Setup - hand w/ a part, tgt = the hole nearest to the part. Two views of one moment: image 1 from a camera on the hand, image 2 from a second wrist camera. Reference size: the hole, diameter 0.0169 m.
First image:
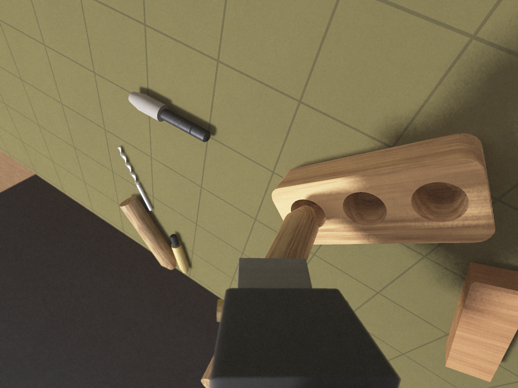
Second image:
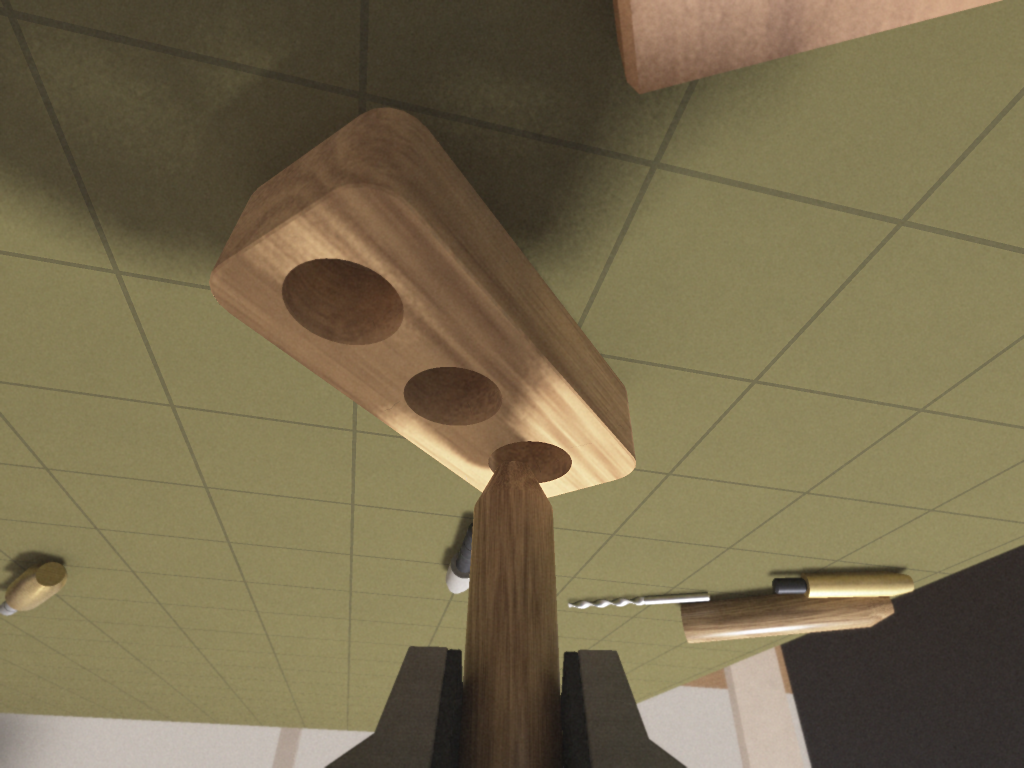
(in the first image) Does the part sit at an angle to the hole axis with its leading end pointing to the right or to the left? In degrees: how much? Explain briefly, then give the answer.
Leading end at (307, 211)
20 mm back along its center line: (292, 243)
If it were straight, that would be at (289, 241)
The difference has a component of 3.9 px to the right
At about 2.55 px/mm, that's 3.9 / 2.55 = 1.5 mm
Its back end leans asin(1.5 / 20) = 4° that way, so its leading end points to the left
Answer: 4 degrees left
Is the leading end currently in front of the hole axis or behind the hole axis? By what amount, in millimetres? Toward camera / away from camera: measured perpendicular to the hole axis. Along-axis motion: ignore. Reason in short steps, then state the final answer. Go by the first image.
The first image: leading end at (307, 211), hole at (307, 214)
The second image: leading end at (513, 471), hole at (530, 463)
Let g be the gap along the axis, d the offset away from the first image's camera, and s the offset to the right in the first image
s ≈ -0.9 mm
In the first image it looks -1.0 mm out along the axis: 0.71 g + 0.7 d = -1.0
In the second image it looks -3.2 mm across the axis (right is positive): 0.97 d + 0.25 s = -3.2
Solving: g = 1.6 mm, d = -3.1 mm
Answer: 3.1 mm in front
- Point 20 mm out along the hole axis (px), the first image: (290, 244)
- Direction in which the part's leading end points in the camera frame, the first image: [0.40, -0.60, 0.69]
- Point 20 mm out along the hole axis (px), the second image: (530, 560)
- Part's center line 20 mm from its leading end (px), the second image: (512, 566)
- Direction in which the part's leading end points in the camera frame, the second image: [0.01, -0.74, 0.67]
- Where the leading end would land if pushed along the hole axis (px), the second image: (513, 463)
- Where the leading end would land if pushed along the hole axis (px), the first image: (308, 209)
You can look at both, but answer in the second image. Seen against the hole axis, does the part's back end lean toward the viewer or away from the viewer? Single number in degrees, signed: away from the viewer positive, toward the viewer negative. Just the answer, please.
-4
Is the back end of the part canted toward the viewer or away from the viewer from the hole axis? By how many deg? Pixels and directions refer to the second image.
4 degrees toward
